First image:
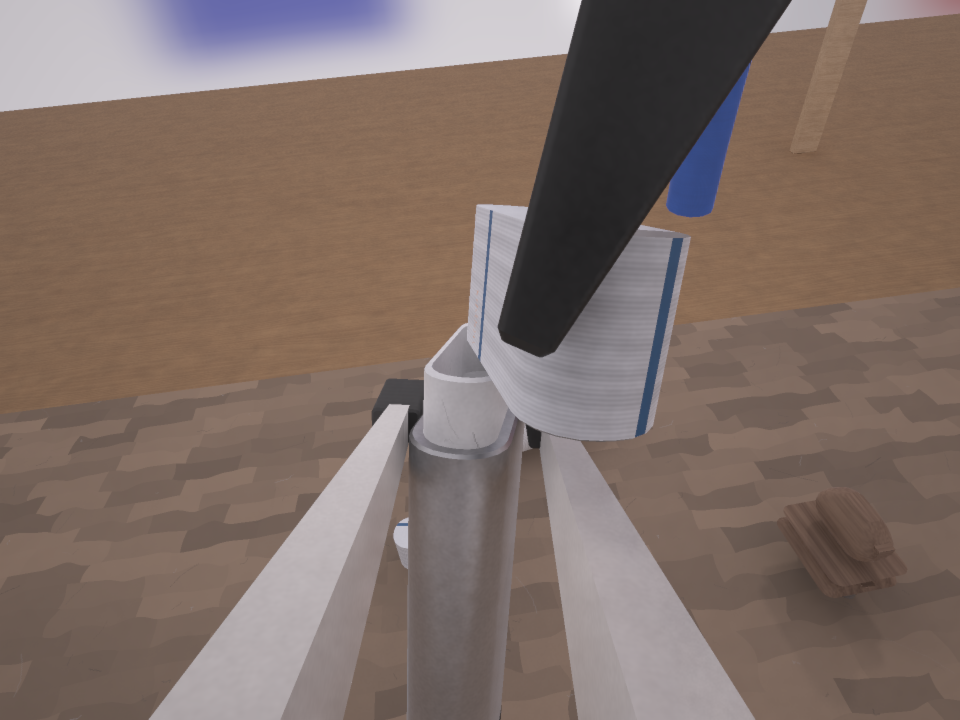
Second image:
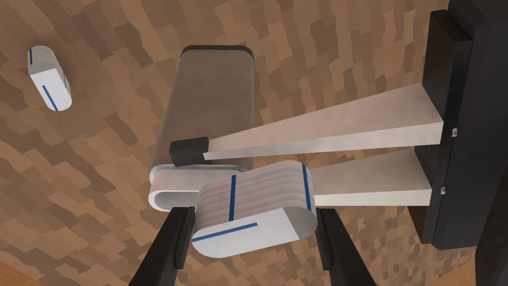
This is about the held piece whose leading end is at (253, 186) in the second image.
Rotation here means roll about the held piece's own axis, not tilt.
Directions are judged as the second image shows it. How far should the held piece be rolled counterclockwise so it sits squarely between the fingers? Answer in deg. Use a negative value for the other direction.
-22.4
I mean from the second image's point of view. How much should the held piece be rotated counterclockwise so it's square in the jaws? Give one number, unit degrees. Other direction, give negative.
-22.4
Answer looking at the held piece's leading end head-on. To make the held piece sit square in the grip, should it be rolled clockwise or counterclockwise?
Counterclockwise
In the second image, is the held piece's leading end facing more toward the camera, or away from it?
Away
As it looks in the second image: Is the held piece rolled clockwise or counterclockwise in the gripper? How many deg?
Counterclockwise, 22.4 deg
